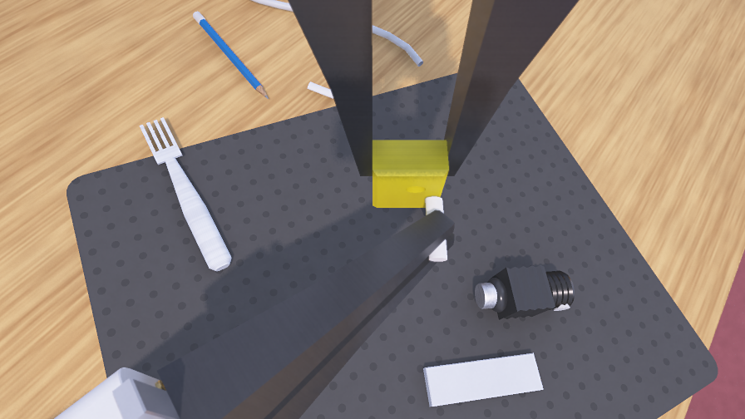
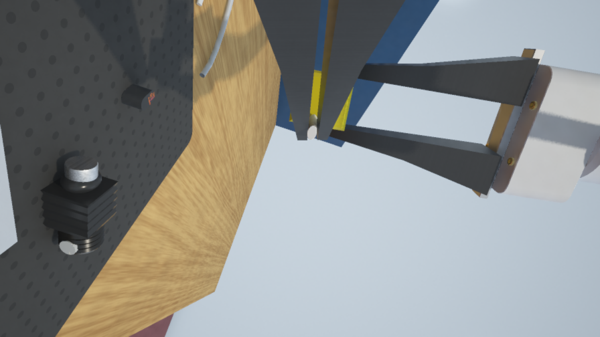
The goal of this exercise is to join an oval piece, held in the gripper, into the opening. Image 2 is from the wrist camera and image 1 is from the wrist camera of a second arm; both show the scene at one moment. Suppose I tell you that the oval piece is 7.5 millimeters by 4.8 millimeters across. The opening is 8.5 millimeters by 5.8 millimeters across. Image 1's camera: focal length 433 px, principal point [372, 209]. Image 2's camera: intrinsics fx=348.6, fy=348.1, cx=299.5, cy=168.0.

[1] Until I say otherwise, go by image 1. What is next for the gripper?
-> Tilt the oval piece's back end 3° away from the camera, pivoting on its leading end. Turn it 5° counterclockwise, as seen from its back end. Shift the oval piece 7.4 mm left and 7.0 mm toward the camera. Then slide it straight in.

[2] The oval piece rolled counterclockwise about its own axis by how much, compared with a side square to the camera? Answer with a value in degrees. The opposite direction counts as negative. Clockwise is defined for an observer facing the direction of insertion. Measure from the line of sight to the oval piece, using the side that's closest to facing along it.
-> -14

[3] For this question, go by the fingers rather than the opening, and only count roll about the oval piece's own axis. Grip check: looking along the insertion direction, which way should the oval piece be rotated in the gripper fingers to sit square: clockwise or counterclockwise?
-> Counterclockwise
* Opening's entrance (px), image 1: [415, 189]
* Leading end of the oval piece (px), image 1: [433, 199]
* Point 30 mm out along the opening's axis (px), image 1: [418, 257]
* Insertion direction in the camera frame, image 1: [0.00, -0.91, 0.42]
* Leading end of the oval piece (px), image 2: [312, 120]
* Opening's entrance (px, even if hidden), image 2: [325, 107]
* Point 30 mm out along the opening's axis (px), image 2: [323, 118]
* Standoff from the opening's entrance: 1.5 mm
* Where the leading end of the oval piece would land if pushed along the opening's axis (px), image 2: [312, 119]
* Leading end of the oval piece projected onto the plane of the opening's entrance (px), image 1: [433, 195]
